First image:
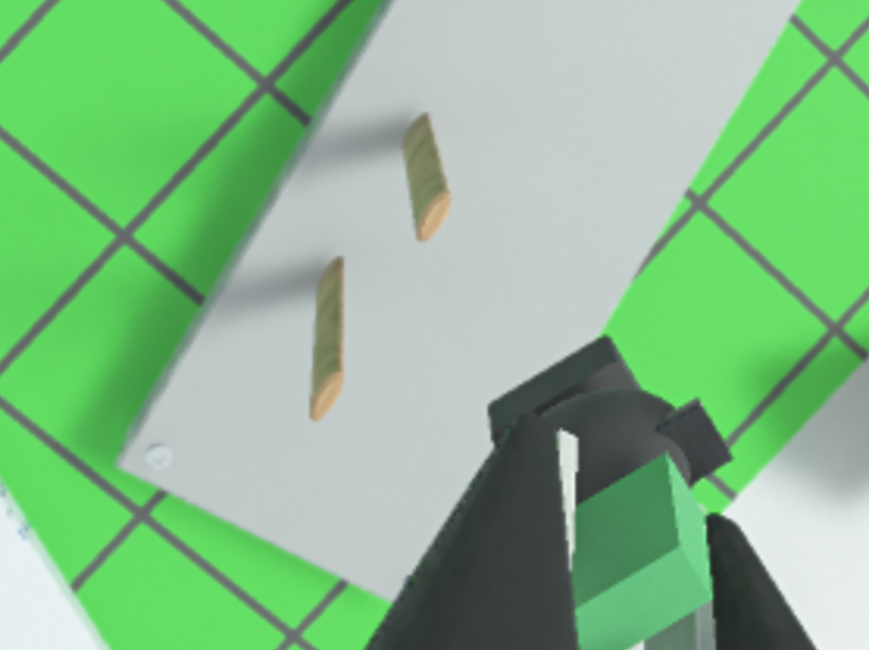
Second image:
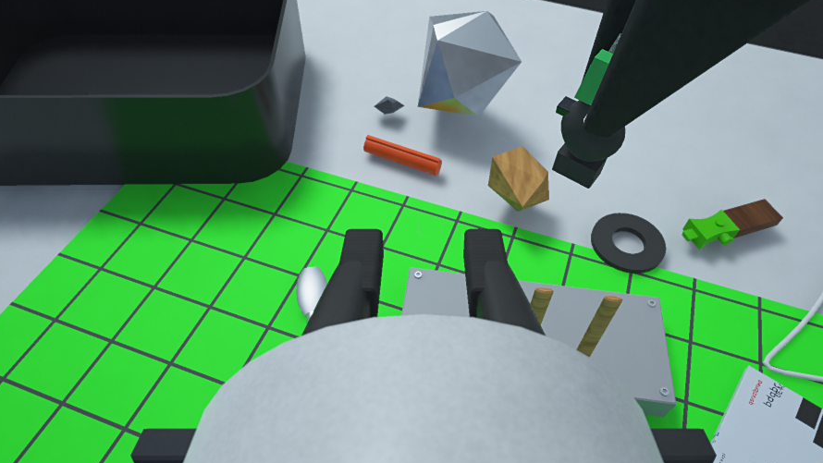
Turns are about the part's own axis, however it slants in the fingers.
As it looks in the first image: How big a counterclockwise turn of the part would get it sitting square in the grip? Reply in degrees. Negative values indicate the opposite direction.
29

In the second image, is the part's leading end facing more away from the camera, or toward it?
away
